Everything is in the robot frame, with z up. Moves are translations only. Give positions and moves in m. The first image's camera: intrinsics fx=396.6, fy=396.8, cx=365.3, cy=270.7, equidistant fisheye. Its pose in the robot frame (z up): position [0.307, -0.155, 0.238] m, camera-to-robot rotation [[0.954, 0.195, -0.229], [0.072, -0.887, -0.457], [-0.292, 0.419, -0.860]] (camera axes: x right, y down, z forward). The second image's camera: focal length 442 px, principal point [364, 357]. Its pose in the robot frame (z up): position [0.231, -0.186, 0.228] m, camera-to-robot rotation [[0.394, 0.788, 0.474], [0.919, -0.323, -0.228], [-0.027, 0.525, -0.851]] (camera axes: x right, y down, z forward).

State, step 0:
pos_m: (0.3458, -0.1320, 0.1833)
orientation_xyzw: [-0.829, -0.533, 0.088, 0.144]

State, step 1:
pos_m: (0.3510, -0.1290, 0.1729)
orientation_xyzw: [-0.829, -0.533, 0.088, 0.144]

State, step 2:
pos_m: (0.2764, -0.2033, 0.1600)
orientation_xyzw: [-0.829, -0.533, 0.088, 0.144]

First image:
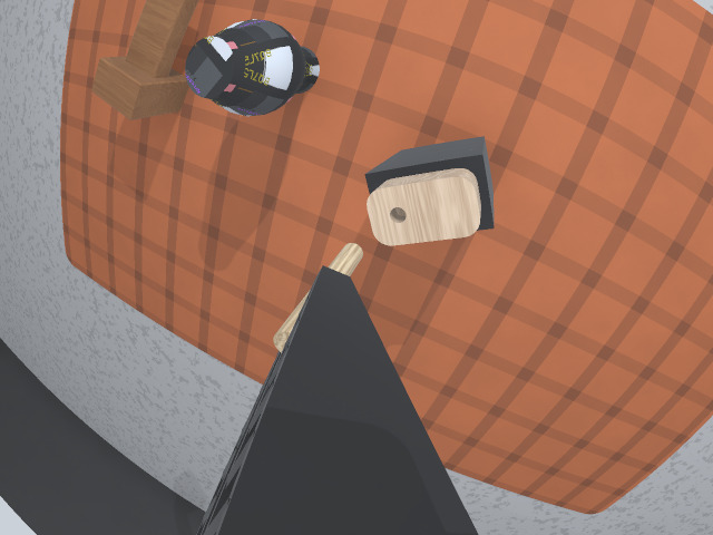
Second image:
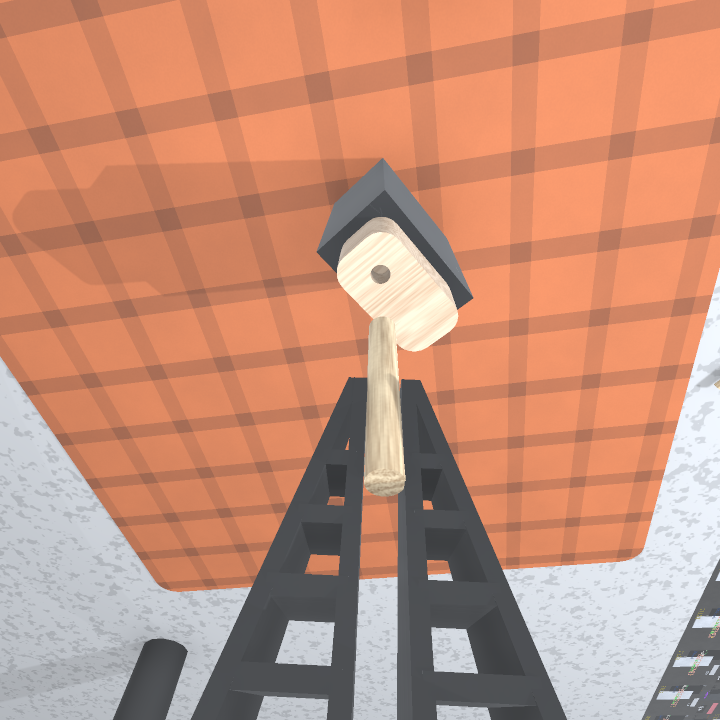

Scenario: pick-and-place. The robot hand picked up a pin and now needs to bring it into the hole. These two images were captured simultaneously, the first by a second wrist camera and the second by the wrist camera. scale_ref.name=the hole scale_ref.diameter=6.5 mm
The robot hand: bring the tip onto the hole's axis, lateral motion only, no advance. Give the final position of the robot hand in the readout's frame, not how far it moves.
(0.2800, -0.2050, 0.1600)
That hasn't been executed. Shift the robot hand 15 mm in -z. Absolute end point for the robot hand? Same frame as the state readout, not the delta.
(0.2764, -0.2033, 0.1450)
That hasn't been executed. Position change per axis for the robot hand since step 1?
(-0.0746, -0.0743, -0.0129)
